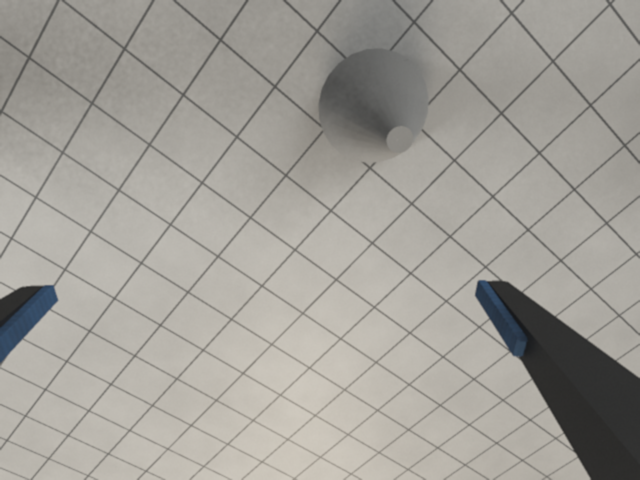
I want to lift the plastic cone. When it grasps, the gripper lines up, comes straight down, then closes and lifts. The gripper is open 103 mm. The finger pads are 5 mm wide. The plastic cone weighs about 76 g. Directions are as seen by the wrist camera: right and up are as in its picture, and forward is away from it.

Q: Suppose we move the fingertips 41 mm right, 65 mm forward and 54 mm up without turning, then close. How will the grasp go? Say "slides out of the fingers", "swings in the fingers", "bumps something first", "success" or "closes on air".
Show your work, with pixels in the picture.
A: Open fingertips: (262, 137) and (517, 136)
Their height above the table: 69 mm
Way in: clear.
The fingers overlap it by 5 mm from their tips.
Width at the pads: 13 mm
Once gripped, the pads press on it about 20° from head-on.
Weight: about 76 g
Center of mass: (379, 116), 0 mm horizontally from the middle of where it's gripped
The pads can hold that.
Answer: success
